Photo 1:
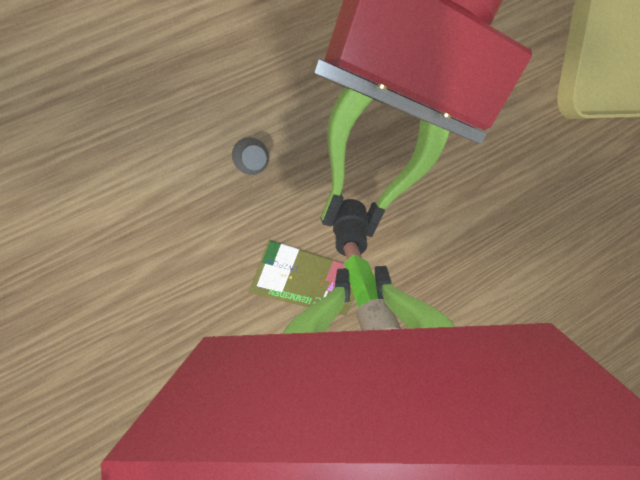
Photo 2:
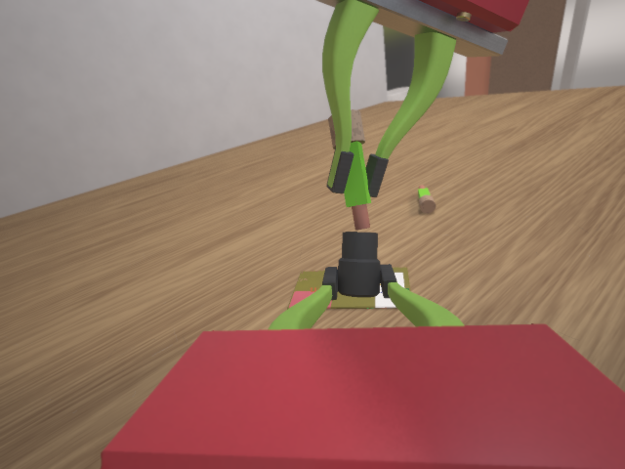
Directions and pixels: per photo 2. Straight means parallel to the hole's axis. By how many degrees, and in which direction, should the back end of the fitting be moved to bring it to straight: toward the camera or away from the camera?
7°, away from the camera

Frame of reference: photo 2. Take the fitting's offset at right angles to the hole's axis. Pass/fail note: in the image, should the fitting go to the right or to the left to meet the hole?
To the left

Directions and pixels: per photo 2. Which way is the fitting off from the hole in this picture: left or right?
right

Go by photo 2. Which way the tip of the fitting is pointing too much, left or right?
It points too much to the right.

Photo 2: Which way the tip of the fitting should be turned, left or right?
It should be turned to the left.
